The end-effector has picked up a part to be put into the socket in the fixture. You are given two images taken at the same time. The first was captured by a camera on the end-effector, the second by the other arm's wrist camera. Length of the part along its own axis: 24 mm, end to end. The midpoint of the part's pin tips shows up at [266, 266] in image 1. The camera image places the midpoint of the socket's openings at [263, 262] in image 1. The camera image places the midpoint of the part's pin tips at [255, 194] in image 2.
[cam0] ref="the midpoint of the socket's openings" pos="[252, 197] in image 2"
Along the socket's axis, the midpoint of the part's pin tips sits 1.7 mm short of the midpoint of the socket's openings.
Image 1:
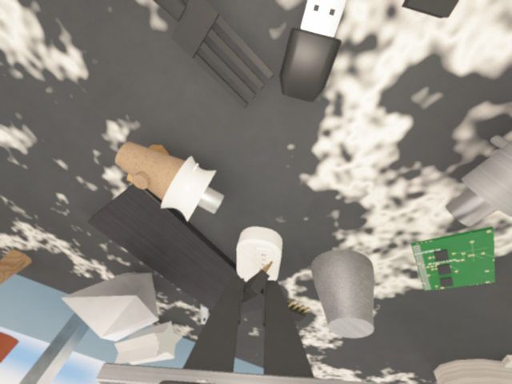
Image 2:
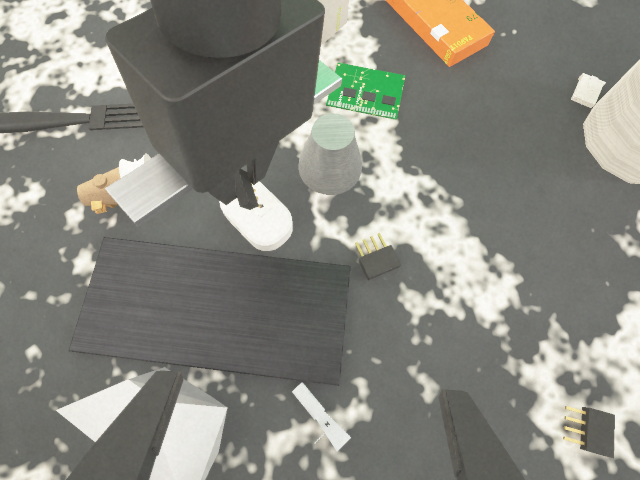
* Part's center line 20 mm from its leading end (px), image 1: [250, 290]
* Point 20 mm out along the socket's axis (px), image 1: [258, 290]
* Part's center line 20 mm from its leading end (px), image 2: [241, 188]
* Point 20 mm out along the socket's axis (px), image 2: [248, 182]
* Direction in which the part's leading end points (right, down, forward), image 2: [0.26, 0.09, 0.96]
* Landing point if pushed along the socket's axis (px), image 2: [256, 195]
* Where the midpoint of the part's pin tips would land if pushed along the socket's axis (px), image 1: [266, 263]
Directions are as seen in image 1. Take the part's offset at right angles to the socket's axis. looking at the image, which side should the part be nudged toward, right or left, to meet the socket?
left
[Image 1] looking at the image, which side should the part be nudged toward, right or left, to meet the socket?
left
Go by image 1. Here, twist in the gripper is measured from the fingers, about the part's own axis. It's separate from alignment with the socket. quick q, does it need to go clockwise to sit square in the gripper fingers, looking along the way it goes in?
no
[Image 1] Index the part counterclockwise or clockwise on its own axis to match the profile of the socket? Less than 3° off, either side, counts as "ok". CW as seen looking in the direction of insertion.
Counterclockwise
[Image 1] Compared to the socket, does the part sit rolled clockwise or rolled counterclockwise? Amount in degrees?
Clockwise, 26.3°
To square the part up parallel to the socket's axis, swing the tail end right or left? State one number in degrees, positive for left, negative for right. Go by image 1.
-21.2
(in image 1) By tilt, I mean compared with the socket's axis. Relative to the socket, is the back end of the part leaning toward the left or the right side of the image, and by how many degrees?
Toward the left side, 21.2 degrees
